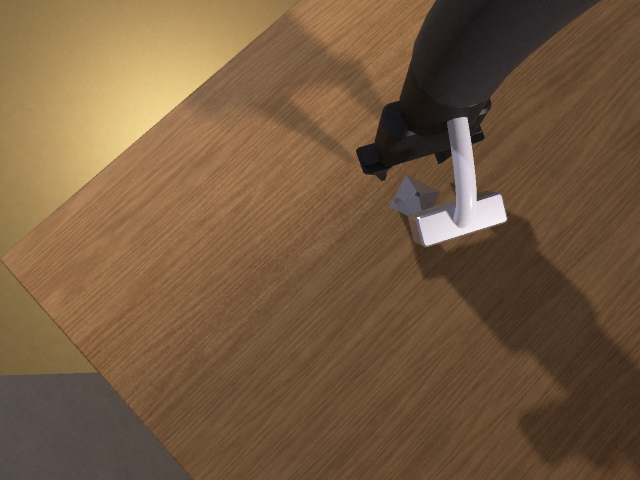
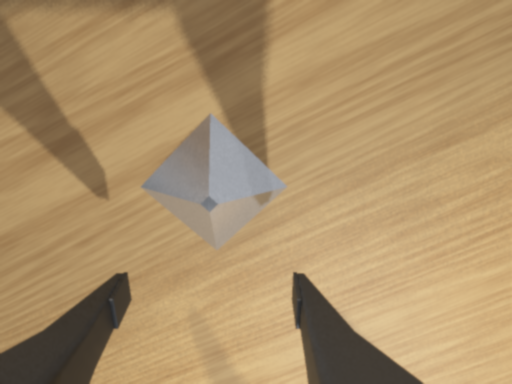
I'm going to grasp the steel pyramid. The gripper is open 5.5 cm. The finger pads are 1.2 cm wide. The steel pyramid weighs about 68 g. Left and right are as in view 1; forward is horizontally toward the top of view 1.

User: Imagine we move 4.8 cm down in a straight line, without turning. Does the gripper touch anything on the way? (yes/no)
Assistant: yes
